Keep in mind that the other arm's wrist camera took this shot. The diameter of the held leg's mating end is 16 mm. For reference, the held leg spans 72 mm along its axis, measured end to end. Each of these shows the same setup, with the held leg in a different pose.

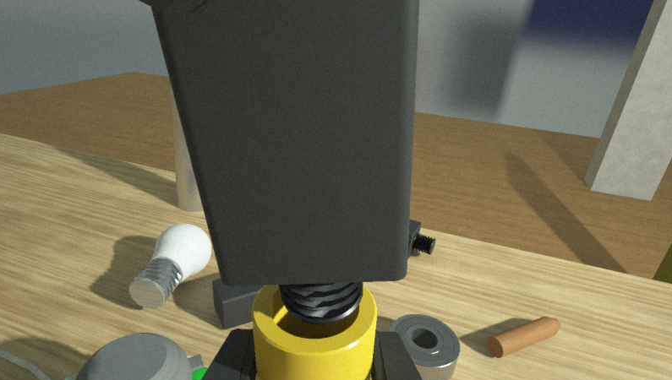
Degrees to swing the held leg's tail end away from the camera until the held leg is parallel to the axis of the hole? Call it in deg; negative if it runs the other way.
7
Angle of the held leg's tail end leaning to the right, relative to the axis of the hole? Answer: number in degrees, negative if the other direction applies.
-5
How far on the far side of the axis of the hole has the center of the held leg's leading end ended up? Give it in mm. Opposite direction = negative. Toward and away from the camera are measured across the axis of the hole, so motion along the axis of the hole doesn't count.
0.8

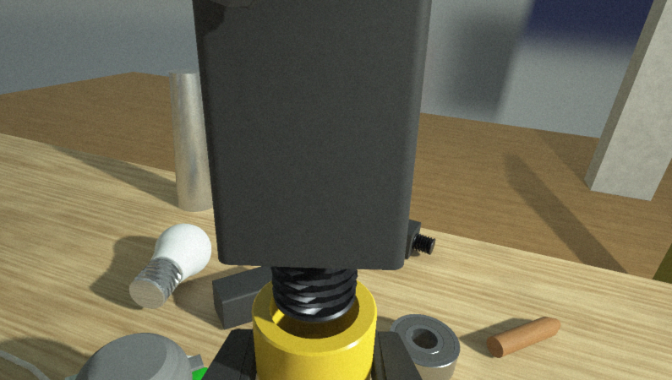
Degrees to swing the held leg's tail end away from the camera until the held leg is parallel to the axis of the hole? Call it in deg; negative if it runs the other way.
0
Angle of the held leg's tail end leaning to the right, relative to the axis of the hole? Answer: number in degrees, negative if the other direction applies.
0
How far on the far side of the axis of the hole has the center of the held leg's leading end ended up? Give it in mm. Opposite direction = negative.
0.0

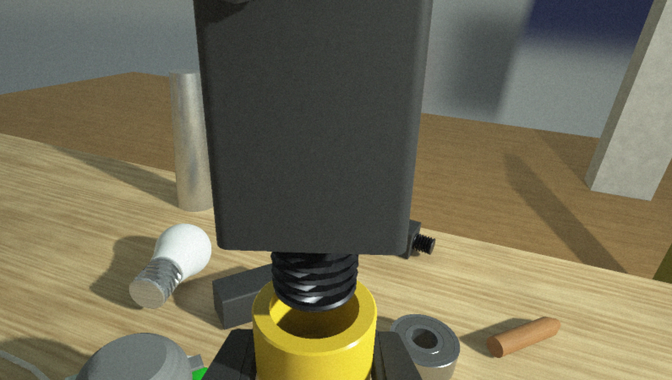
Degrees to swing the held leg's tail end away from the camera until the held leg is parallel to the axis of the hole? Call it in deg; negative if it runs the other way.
0
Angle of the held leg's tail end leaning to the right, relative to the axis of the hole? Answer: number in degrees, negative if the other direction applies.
0
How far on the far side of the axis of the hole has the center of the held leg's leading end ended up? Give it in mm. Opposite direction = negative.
0.1

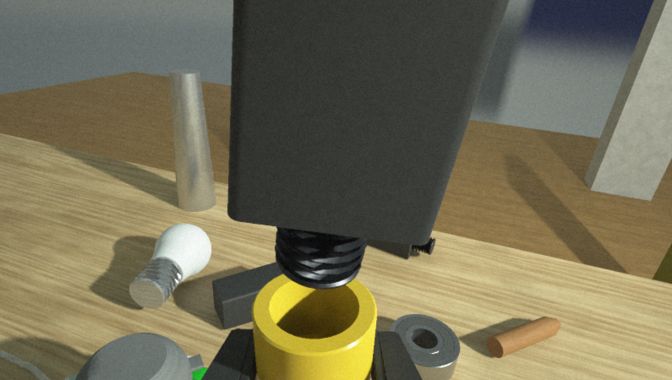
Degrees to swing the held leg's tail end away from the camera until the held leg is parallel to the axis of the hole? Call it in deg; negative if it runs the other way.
7
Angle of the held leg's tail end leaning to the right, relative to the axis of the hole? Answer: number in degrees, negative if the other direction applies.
7
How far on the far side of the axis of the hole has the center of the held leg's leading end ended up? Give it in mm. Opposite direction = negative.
-0.2

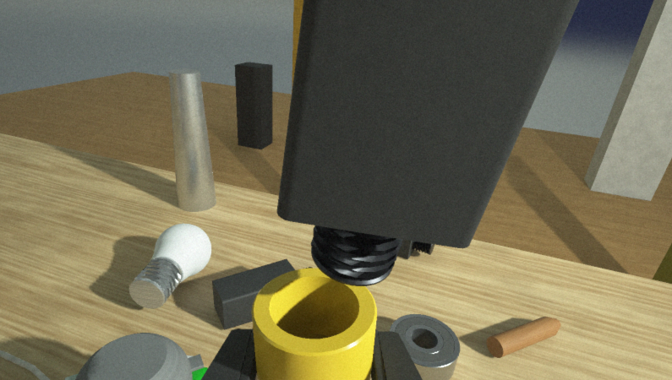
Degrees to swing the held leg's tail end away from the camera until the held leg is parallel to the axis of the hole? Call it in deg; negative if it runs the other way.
8
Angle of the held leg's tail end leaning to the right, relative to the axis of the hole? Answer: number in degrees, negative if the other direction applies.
8
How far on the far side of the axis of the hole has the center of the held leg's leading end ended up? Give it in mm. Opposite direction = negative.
2.0

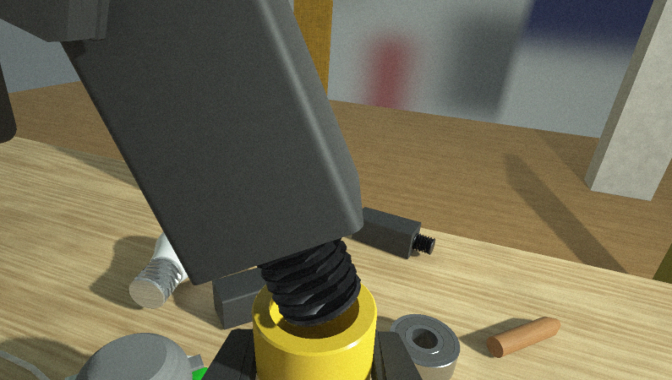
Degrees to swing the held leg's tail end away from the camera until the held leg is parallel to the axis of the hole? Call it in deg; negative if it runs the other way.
-8
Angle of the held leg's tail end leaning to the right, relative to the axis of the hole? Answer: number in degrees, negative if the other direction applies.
-22
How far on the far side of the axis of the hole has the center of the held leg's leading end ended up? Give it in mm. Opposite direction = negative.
-2.3

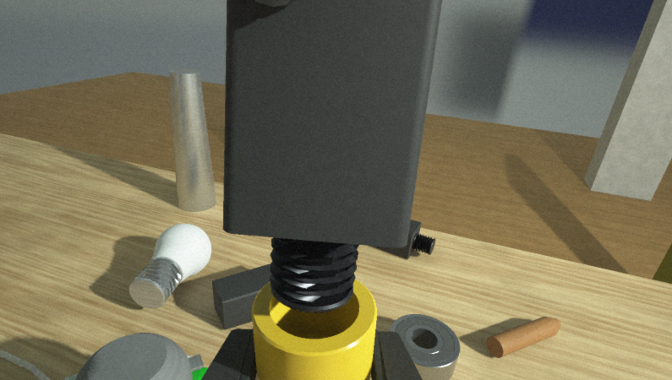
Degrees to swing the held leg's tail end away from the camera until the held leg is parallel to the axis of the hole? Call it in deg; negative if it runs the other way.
-7
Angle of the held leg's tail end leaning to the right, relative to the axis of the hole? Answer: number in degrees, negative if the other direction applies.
4
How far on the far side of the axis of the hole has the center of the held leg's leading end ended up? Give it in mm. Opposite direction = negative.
-0.1

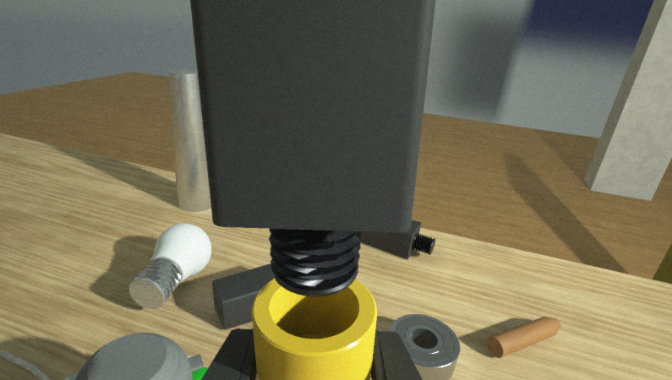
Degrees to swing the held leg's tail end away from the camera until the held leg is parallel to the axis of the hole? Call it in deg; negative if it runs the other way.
0
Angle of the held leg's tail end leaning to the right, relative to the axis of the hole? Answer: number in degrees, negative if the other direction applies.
0
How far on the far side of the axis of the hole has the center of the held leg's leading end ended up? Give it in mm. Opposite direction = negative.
-0.7
